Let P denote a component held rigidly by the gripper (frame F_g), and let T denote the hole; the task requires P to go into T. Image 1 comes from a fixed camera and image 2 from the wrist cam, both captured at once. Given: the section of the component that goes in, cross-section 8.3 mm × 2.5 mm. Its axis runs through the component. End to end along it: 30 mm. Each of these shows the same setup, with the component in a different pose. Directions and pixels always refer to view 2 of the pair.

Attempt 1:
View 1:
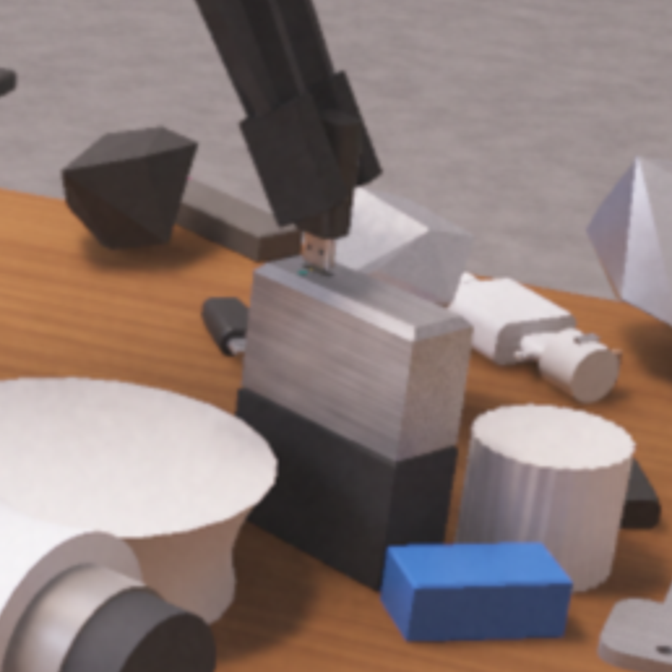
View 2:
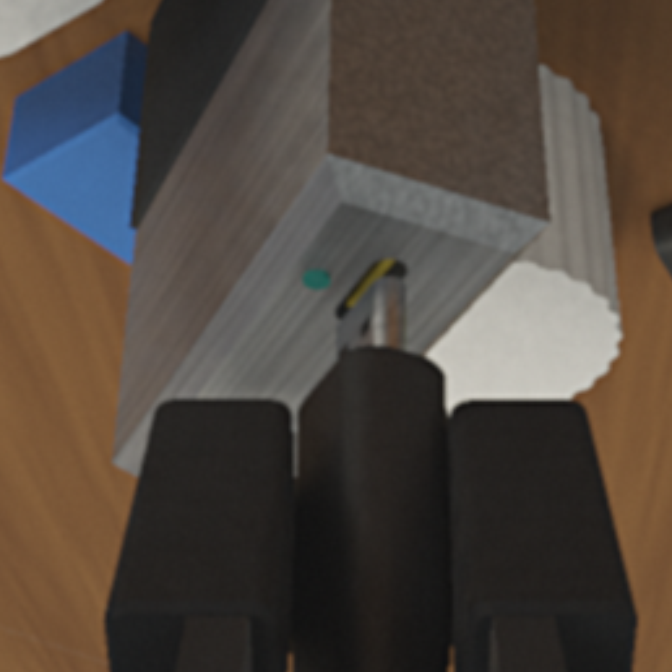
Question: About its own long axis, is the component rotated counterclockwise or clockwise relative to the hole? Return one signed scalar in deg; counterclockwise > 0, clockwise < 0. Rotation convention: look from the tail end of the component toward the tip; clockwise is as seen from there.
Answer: 0
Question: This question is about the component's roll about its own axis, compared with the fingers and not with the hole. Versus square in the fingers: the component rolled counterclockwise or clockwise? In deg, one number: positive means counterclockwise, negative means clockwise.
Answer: -26

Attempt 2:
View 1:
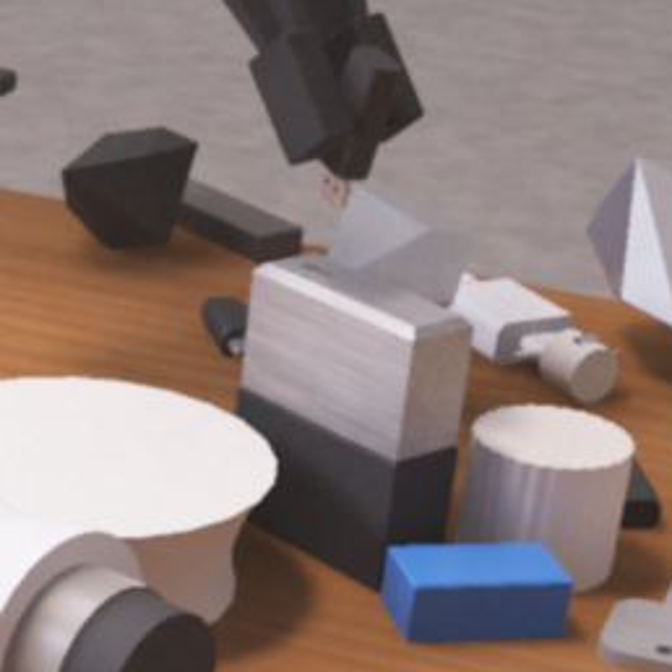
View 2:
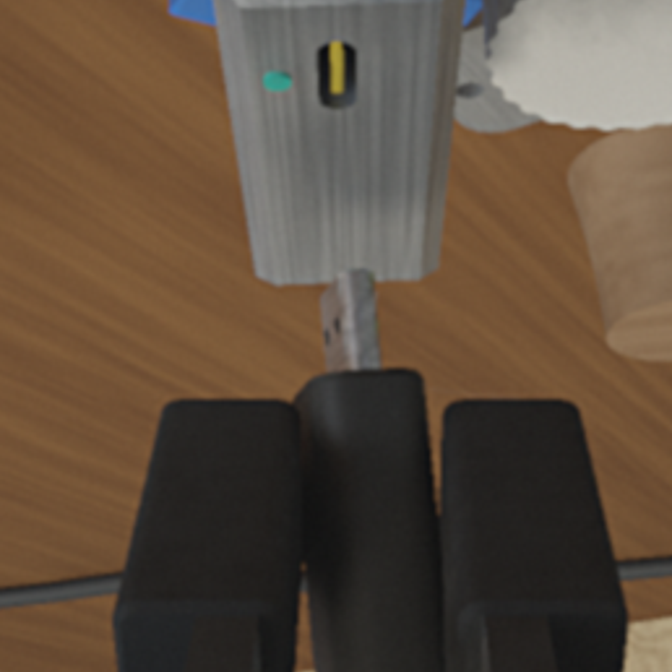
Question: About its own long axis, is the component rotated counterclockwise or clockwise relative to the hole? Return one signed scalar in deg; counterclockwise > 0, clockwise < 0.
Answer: -12
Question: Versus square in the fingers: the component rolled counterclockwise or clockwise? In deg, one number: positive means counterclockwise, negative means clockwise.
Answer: -13
